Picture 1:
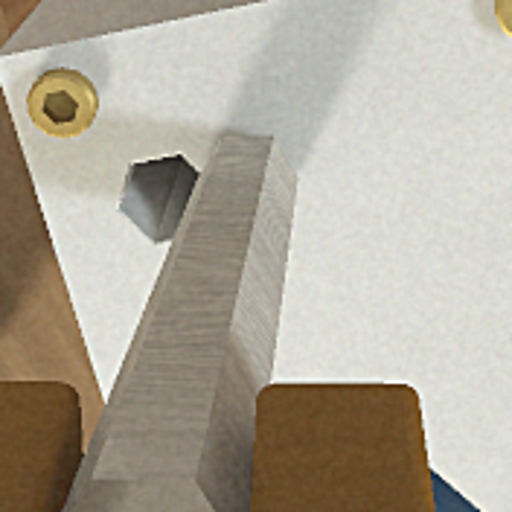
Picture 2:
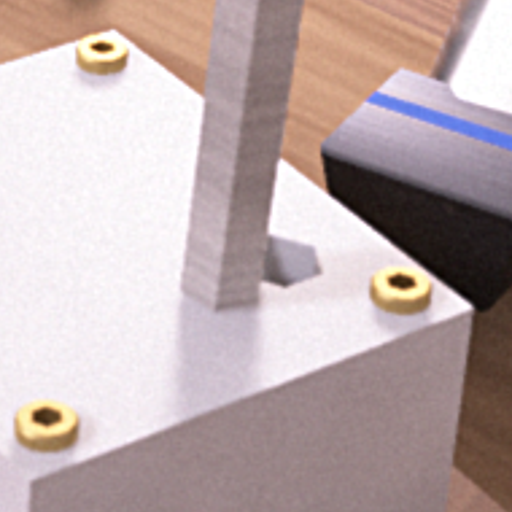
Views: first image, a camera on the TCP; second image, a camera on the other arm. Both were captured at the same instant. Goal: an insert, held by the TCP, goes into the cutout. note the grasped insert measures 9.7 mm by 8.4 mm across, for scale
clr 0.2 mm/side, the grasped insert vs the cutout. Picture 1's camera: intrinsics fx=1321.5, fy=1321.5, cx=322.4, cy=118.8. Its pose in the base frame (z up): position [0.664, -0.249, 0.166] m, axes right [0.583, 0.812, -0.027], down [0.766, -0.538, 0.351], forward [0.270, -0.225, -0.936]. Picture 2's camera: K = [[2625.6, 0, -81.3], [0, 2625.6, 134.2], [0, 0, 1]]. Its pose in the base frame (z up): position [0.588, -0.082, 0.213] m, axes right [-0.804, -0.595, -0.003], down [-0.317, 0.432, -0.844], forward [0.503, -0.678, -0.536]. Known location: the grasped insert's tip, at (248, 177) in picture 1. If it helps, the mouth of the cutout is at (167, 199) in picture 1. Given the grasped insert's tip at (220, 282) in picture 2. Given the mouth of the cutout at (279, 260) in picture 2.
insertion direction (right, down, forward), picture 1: [0.03, -0.35, 0.94]
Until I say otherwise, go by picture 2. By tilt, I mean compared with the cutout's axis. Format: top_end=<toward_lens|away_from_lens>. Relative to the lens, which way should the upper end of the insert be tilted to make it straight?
top_end=away_from_lens
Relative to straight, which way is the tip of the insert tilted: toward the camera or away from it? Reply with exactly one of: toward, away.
away
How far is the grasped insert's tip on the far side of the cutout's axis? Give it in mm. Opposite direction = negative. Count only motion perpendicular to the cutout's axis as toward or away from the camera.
-6.1
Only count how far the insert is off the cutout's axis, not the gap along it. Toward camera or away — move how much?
6.1 mm away from the camera.
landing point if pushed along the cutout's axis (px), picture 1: (249, 174)
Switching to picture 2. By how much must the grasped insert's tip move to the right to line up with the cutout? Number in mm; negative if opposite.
6.1
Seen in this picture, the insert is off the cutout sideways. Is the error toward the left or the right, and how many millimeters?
Toward the left, 6.1 mm
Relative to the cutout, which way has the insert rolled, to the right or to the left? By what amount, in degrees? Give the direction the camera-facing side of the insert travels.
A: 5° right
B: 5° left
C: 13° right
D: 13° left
D
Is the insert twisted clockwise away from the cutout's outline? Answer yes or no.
Yes
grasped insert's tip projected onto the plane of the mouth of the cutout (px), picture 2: (220, 287)
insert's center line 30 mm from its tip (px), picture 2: (251, 64)
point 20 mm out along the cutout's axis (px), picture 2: (292, 104)
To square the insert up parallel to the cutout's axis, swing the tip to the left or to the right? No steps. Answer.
right
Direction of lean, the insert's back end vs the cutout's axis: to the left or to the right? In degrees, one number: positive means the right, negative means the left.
3
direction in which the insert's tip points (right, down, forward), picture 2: [-0.03, 0.77, 0.64]
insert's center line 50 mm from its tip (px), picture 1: (188, 397)
